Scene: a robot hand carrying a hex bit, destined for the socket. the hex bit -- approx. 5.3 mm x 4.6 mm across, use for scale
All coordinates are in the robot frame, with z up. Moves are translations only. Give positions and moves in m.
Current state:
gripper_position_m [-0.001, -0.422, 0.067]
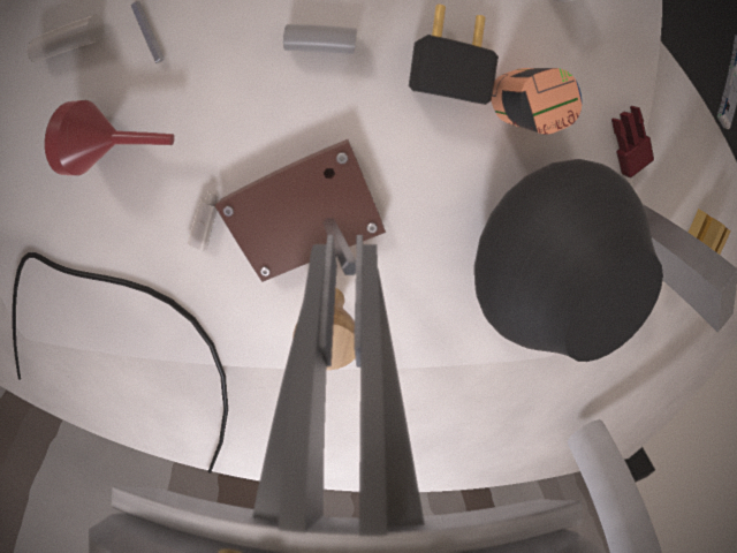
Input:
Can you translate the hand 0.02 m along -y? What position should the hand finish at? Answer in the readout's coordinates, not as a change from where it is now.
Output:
[-0.001, -0.442, 0.067]
